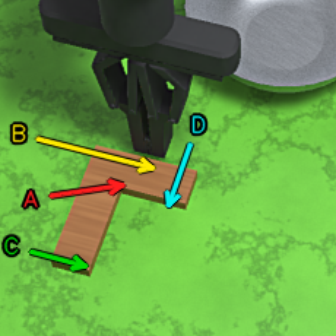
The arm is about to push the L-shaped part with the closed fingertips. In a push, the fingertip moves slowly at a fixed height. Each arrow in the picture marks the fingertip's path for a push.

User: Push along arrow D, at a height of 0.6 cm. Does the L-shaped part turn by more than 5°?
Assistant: Yes.
